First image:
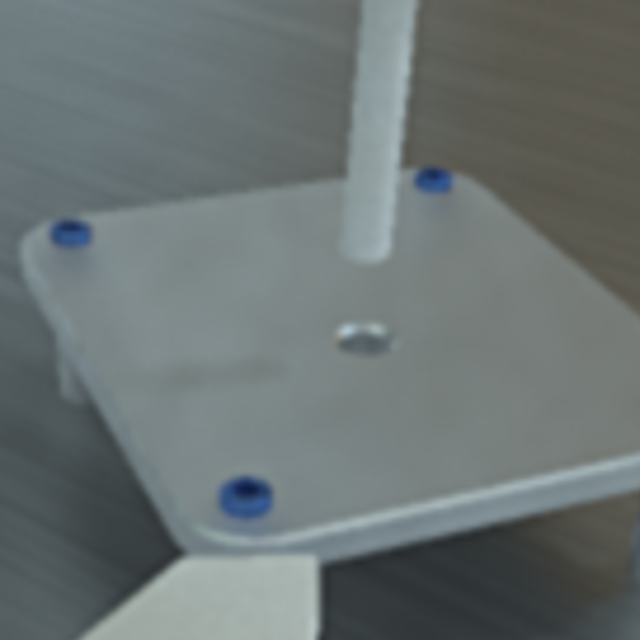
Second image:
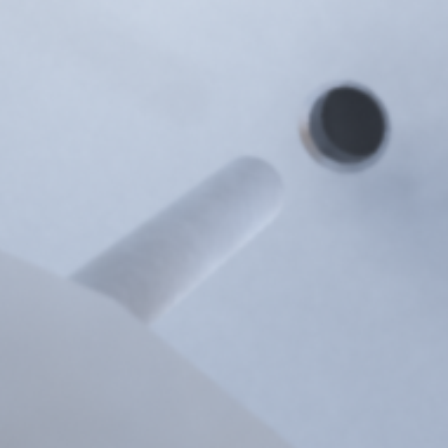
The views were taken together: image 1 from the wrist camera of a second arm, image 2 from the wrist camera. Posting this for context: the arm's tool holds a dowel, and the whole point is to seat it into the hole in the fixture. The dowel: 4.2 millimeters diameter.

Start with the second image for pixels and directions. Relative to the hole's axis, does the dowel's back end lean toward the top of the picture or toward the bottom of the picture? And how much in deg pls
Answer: up, 1 degree
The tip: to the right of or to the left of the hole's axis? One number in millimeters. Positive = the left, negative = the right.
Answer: 3
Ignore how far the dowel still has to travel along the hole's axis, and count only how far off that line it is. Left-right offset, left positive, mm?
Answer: 3 mm
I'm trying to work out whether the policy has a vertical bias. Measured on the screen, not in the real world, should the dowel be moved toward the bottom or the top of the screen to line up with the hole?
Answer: Top
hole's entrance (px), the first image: (365, 339)
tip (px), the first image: (364, 254)
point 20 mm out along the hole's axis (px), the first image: (376, 131)
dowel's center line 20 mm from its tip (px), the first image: (388, 17)
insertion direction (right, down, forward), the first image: [-0.03, 0.78, 0.63]
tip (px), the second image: (250, 190)
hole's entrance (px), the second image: (344, 126)
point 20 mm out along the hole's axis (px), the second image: (236, 194)
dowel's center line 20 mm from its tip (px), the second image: (148, 271)
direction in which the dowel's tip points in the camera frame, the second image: [0.36, -0.13, 0.93]
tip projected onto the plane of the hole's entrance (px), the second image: (303, 156)
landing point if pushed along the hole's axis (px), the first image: (359, 357)
